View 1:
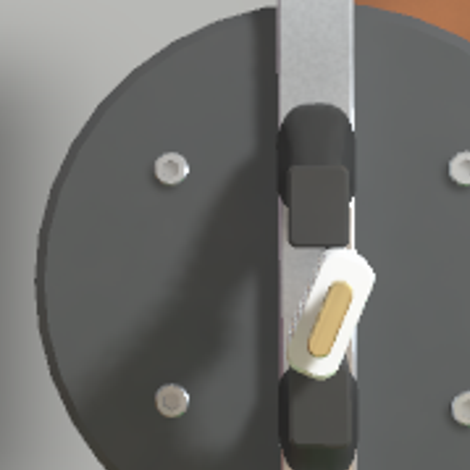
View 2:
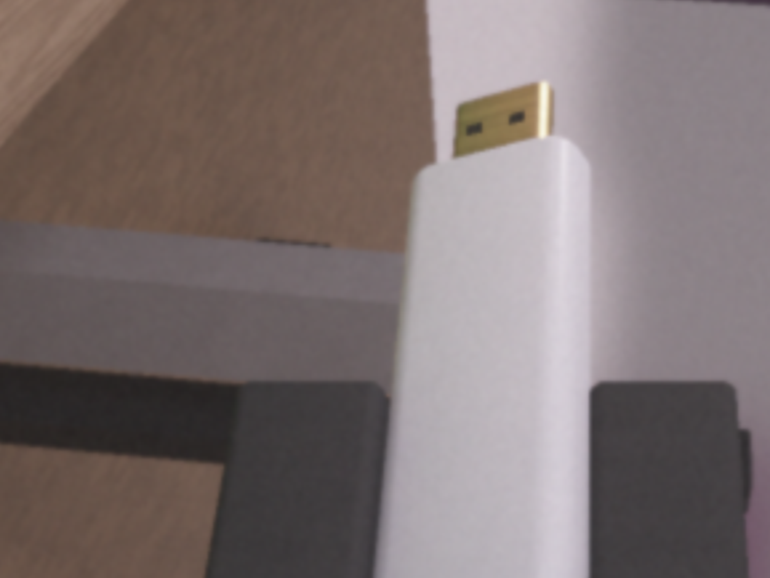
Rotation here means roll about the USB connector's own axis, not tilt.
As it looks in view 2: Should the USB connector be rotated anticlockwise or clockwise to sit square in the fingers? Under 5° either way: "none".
clockwise
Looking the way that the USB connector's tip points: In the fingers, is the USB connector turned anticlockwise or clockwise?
anticlockwise
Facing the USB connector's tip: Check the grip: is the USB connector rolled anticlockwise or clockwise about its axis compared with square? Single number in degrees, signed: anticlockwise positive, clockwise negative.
-22
